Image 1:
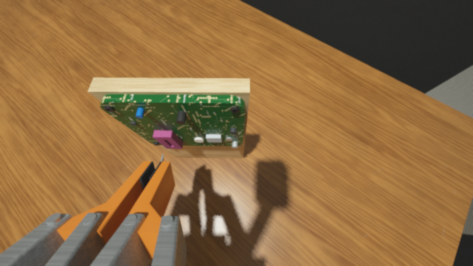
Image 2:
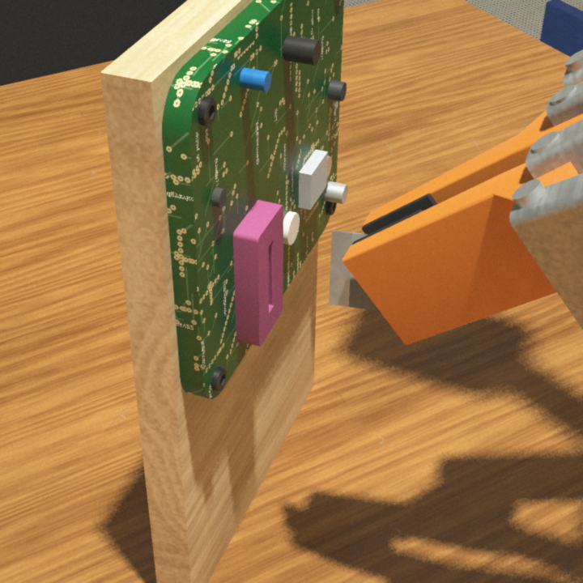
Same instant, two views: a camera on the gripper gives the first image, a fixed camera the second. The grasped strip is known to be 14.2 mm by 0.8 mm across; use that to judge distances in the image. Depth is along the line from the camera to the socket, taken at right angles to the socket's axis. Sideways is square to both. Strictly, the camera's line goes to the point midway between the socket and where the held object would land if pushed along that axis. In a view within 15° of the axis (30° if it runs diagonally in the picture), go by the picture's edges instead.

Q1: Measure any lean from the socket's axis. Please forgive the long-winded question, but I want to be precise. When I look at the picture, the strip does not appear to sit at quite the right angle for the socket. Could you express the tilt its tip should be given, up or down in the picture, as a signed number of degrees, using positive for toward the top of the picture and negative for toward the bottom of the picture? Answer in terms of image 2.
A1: +5°

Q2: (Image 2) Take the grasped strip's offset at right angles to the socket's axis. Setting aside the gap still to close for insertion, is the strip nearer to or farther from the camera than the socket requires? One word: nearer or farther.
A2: nearer

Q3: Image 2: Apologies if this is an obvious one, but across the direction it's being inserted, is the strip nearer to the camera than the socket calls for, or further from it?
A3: nearer

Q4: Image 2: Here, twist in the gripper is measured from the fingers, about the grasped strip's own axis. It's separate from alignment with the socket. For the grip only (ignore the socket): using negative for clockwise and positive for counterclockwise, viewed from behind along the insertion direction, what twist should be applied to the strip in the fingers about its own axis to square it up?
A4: 21°

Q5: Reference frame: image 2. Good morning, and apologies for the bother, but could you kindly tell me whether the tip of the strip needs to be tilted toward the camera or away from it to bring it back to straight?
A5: Toward

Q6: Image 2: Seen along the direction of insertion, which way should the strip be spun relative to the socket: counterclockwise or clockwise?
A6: It should be spun counterclockwise.

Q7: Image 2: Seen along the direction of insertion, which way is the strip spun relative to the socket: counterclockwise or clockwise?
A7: It's spun clockwise.
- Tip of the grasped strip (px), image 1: (163, 157)
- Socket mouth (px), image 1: (168, 143)
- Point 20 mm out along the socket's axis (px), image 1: (164, 170)
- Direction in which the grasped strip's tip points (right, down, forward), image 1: [0.02, -0.87, 0.49]
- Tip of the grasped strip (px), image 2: (330, 267)
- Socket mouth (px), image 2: (271, 277)
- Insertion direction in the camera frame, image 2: [-0.94, -0.22, 0.28]
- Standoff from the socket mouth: 12.1 mm
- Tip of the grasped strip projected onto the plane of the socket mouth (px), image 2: (271, 253)
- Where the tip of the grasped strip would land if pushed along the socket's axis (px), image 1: (166, 141)
